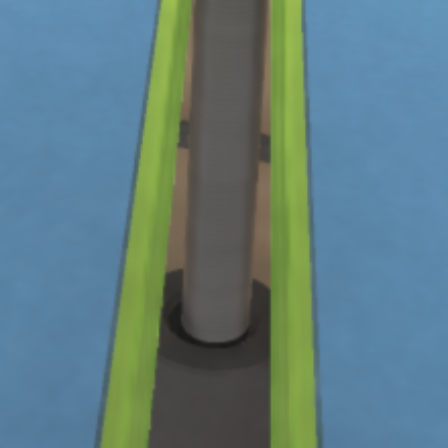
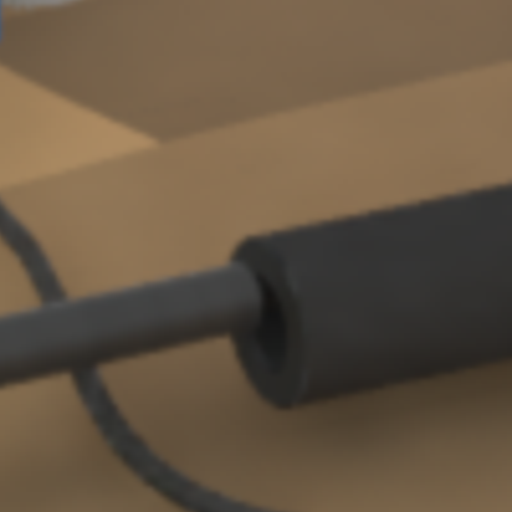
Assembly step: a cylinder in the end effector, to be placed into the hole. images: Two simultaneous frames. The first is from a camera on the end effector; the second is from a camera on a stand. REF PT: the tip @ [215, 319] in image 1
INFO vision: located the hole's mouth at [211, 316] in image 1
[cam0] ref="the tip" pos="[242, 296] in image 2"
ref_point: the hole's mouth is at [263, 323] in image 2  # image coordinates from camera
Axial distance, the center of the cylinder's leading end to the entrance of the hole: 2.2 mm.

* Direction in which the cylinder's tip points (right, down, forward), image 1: [-0.07, 0.92, 0.39]
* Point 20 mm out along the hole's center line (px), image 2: [76, 363]
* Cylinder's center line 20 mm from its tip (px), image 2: [61, 338]
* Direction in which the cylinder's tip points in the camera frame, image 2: [0.92, -0.19, 0.34]
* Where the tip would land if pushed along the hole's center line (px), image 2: [262, 292]
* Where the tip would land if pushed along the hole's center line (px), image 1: [213, 337]
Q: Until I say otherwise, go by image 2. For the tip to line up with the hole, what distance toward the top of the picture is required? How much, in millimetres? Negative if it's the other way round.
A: -3.0
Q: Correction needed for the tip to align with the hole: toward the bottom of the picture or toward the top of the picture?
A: Down
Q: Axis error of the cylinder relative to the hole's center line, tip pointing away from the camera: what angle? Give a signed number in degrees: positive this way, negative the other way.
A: 5
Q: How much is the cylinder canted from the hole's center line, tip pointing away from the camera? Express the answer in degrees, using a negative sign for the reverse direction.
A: 5
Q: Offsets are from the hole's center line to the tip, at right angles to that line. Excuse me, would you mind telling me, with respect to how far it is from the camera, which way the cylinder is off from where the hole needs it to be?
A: Too near the camera
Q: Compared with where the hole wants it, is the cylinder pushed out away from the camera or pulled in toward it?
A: Pulled in
